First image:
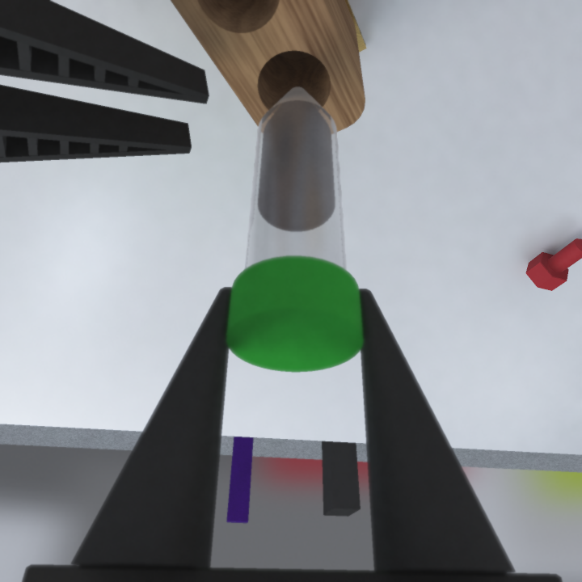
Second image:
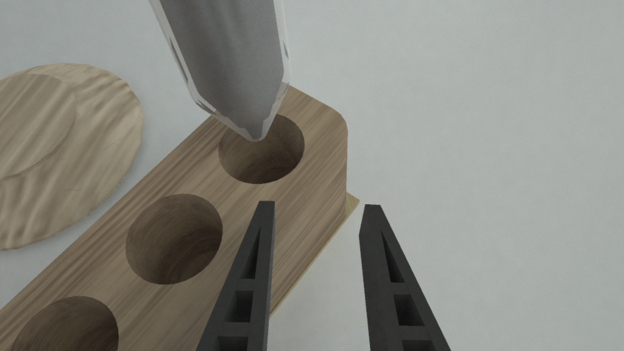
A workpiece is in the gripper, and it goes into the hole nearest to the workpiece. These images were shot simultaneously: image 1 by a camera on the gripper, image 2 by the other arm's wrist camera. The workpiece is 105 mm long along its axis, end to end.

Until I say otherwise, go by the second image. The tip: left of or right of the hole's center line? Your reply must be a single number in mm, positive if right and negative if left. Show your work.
Tip at (255, 132), hole at (261, 146)
Gap along the axis ≈ 5.8 mm
Pushed straight in, it lands at (258, 143)
Its miss has a component of 1.7 px left
Scale that way ≈ 3.08 px/mm
Offset = 1.7 / 3.08 = 0.6 mm
Answer: -0.6
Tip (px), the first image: (297, 95)
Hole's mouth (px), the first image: (294, 87)
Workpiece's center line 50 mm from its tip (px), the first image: (296, 186)
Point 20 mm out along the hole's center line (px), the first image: (293, 118)
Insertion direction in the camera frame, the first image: [0.02, -0.83, 0.56]
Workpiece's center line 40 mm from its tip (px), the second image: (227, 29)
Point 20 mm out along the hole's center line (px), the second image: (250, 106)
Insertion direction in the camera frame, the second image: [0.06, 0.52, 0.85]
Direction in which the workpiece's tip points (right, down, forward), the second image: [0.06, 0.52, 0.85]
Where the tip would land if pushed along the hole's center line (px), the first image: (297, 86)

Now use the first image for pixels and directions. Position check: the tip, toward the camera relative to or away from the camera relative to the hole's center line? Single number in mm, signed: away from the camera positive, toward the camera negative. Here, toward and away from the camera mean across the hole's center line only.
-0.4
